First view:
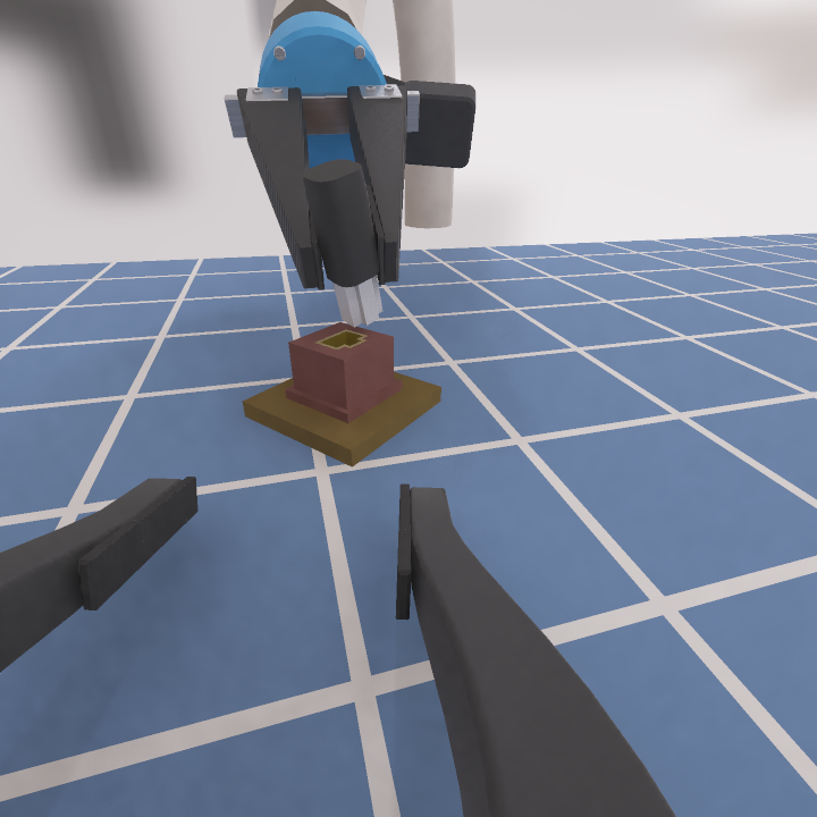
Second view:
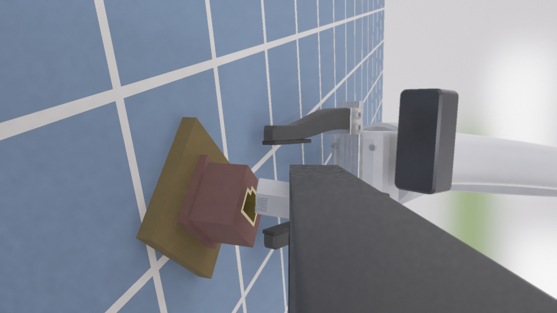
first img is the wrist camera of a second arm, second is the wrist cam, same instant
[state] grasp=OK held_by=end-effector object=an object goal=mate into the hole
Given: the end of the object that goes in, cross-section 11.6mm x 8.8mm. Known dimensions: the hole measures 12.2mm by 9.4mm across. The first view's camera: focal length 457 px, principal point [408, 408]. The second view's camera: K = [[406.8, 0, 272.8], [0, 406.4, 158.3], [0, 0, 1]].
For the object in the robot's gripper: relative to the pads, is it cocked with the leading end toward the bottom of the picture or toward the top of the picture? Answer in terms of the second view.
up
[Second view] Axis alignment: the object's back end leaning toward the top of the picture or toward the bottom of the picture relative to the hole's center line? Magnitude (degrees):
down, 3.1°
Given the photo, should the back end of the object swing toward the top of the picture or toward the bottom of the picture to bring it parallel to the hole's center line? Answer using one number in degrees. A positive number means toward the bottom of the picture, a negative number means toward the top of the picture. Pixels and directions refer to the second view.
-3.1
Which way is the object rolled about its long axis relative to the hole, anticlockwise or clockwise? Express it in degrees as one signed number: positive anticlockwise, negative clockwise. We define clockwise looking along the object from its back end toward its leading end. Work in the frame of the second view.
-14.8
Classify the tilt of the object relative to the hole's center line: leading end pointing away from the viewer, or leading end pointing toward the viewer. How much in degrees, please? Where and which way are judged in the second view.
toward, 17.4°
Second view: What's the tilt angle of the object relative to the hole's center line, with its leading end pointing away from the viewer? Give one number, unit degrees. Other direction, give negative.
-17.4
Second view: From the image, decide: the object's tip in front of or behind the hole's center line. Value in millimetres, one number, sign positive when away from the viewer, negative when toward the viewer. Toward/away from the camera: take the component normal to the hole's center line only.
-8.3
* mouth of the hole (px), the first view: [341, 339]
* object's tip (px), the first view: [362, 315]
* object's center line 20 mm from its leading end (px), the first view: [350, 258]
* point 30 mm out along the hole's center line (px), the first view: [335, 238]
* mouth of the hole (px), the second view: [250, 207]
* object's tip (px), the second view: [256, 195]
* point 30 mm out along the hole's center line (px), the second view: [331, 215]
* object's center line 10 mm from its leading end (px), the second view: [285, 200]
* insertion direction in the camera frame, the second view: [-0.94, -0.05, 0.34]
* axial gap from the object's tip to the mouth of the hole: 5.3 mm
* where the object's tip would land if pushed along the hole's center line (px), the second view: [242, 194]
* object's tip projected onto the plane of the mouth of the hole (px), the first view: [363, 331]
